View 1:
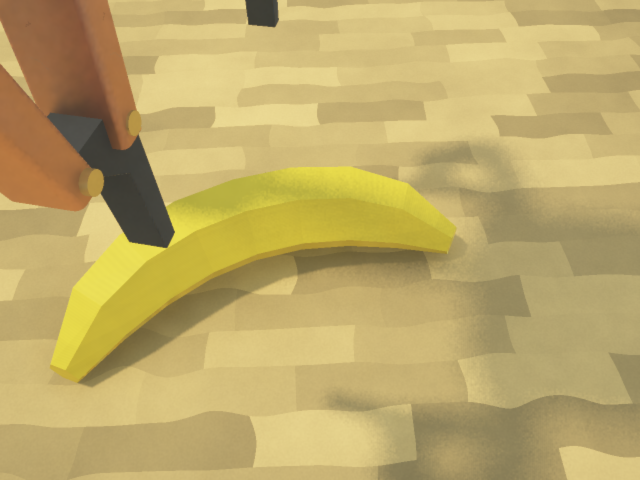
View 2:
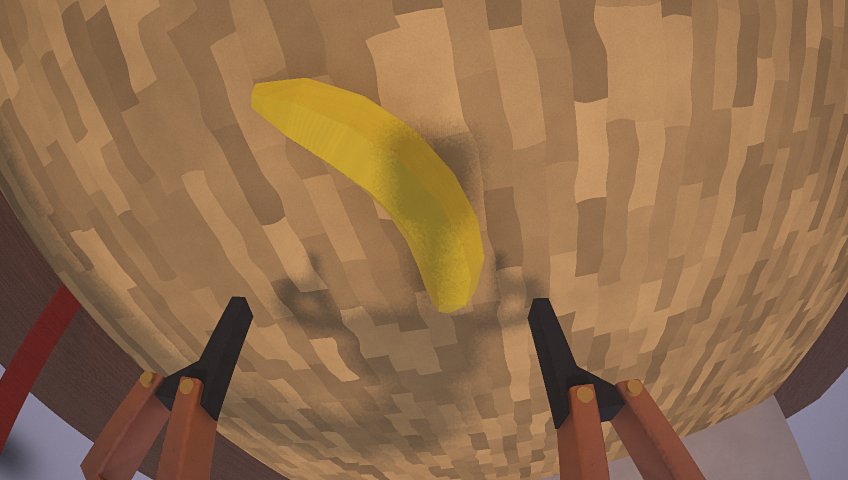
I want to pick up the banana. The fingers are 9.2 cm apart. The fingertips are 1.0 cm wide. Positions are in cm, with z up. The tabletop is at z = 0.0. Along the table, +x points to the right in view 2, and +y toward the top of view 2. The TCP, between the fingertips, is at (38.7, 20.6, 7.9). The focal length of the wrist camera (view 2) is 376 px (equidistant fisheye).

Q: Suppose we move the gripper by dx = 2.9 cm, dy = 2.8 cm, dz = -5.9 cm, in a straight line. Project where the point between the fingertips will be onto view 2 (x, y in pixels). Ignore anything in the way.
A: (464, 149)

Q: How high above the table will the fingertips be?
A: 2.0 cm

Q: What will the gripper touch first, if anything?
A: The banana
